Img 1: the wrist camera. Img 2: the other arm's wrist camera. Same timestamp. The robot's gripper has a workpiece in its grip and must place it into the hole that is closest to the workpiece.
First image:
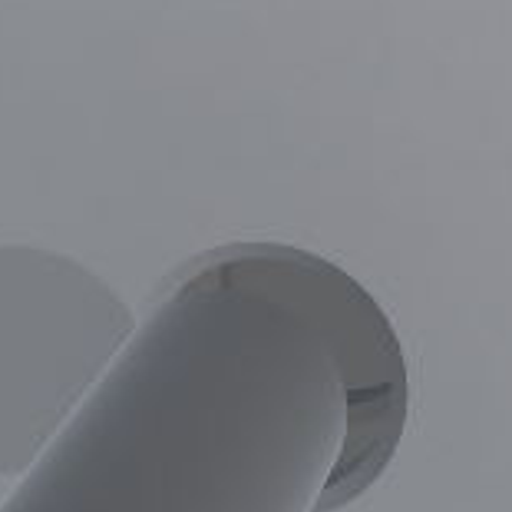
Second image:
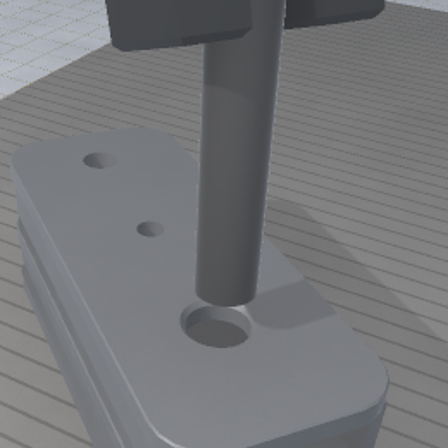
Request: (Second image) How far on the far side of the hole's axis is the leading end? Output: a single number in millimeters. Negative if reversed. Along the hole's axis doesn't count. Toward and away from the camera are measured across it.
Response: -1.1
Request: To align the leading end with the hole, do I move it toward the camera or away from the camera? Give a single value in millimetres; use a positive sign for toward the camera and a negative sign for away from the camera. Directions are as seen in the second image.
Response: -1.1
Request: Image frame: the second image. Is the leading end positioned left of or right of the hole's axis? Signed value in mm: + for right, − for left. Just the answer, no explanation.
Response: 0.7
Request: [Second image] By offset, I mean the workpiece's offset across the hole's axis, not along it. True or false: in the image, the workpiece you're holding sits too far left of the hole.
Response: False
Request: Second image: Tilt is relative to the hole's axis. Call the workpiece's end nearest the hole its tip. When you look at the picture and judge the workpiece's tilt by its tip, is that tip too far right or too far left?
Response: The tip is too far right.
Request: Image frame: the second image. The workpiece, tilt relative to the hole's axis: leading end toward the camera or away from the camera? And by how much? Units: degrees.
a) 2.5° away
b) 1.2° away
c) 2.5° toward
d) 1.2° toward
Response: c
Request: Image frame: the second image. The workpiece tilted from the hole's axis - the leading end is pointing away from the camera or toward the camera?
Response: toward
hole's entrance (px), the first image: (265, 384)
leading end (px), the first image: (230, 405)
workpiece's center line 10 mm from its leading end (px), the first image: (190, 468)
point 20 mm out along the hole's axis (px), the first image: (189, 488)
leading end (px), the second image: (225, 288)
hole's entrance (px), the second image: (218, 321)
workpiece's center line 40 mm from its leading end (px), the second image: (239, 78)
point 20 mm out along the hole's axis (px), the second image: (226, 236)
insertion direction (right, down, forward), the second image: [-0.04, 0.78, 0.62]
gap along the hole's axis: 9.2 mm
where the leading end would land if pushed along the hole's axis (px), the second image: (221, 325)
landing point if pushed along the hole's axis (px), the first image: (263, 361)
